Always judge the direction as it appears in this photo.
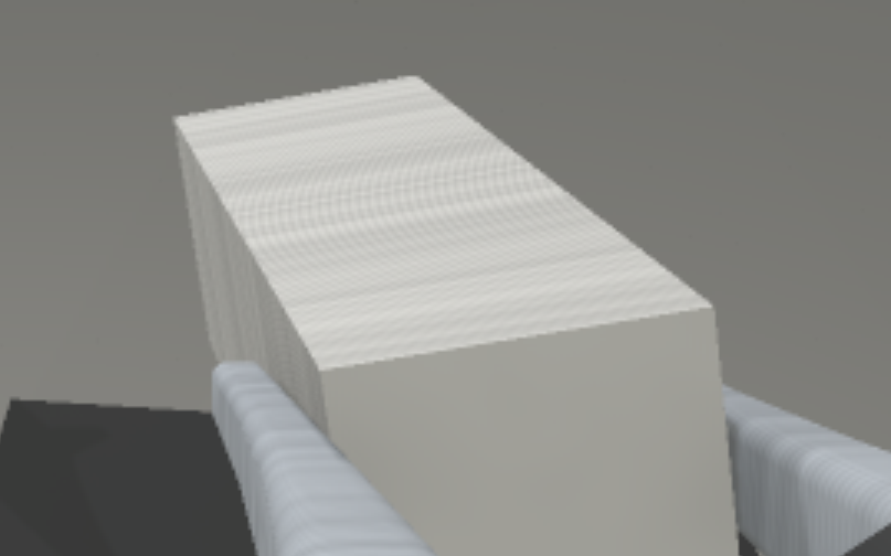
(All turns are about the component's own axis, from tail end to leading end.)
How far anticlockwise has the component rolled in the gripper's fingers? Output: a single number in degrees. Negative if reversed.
10
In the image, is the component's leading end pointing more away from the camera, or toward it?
away
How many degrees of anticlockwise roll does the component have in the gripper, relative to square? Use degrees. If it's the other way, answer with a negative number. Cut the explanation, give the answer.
10
